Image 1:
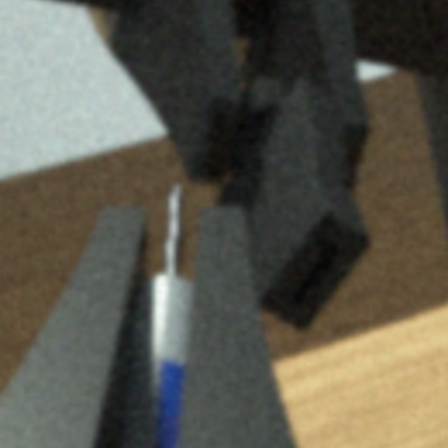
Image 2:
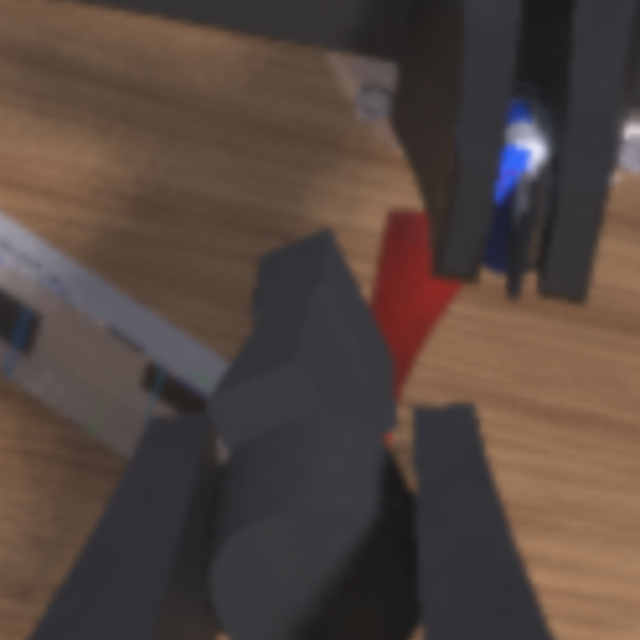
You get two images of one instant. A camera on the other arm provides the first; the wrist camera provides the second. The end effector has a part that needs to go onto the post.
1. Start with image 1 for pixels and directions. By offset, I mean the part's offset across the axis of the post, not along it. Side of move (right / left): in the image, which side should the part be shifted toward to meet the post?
Left
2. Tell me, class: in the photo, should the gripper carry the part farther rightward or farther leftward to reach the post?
It should carry it farther leftward.
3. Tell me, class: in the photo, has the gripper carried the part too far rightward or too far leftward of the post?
It has carried it too far rightward.
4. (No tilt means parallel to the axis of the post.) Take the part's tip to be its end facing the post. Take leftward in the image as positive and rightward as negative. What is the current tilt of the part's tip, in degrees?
-4°
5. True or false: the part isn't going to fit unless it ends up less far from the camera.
True
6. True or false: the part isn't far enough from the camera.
False
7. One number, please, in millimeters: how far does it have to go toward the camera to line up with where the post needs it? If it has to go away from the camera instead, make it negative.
+7.2 mm
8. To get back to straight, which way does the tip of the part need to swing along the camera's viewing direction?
Away from the camera
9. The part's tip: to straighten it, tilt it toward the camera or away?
Away, by 7°.
